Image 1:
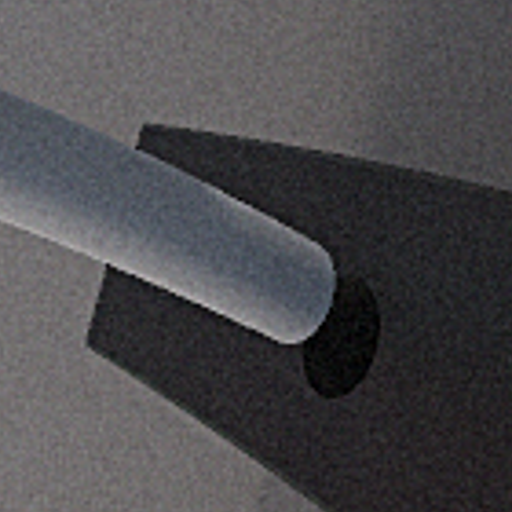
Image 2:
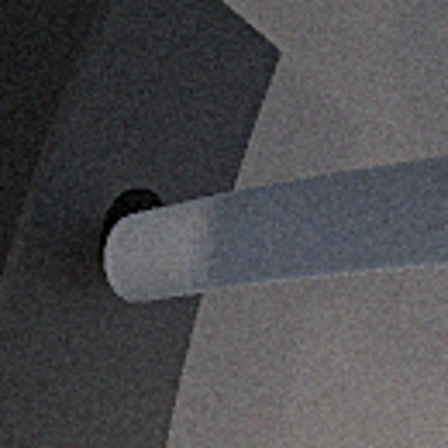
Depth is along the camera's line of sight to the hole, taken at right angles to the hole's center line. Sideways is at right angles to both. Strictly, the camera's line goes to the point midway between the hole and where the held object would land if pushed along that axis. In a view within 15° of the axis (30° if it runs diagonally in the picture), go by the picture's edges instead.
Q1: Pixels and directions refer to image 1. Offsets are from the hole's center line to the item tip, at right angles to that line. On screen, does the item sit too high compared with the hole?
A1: Yes
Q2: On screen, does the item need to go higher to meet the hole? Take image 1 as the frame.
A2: No
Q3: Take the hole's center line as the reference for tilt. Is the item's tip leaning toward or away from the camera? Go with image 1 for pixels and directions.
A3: It's leaning away from the camera.
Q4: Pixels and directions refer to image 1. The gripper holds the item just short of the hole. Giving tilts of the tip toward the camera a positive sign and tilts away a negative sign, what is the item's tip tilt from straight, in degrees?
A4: -5°
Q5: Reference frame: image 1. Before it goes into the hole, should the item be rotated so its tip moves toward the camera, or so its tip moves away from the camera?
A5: It should be rotated so its tip moves toward the camera.
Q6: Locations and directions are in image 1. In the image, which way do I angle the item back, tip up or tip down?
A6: Tip up
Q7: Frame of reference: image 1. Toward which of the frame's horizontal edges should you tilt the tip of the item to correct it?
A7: Toward the top edge
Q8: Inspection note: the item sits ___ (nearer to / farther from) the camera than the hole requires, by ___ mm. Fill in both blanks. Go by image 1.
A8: Farther from, 3.6 mm
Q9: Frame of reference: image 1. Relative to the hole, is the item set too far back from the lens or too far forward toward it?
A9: Too far back from the lens, 3.6 mm.
